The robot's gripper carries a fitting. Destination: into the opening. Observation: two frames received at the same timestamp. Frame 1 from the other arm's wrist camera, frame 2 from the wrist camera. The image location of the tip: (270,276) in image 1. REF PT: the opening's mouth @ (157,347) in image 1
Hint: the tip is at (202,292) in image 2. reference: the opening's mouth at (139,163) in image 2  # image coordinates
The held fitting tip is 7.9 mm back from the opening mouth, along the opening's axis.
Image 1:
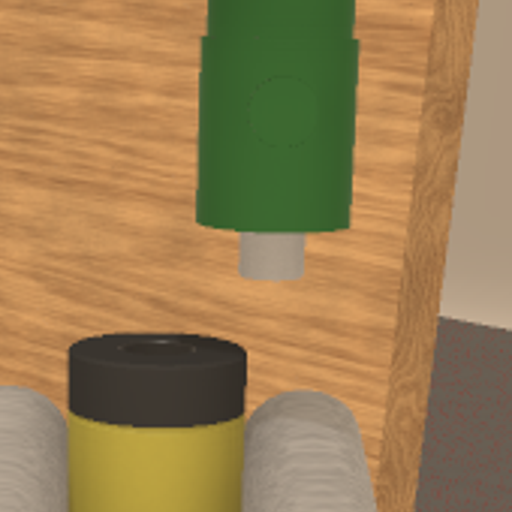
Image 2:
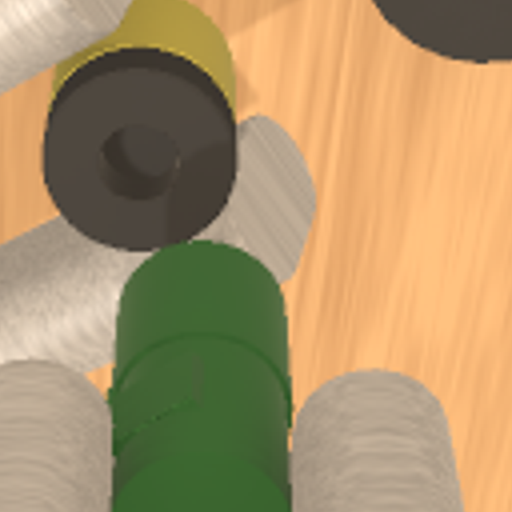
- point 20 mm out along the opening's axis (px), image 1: (161,155)
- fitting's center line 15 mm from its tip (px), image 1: (276,128)
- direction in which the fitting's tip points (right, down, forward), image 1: [-0.02, 0.96, 0.28]
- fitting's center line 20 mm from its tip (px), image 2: (201,391)
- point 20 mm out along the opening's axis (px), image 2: (133,251)
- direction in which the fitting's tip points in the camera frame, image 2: [-0.01, -0.52, 0.85]
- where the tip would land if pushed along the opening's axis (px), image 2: (202,258)
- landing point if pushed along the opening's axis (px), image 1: (268,350)
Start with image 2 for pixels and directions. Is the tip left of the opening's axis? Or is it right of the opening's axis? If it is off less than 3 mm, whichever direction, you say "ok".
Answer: right
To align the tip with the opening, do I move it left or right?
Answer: left
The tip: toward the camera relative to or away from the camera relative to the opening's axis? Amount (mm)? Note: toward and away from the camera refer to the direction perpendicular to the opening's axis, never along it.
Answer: 9.7 mm away
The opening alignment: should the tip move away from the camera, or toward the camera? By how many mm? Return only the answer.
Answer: 9.7 mm toward
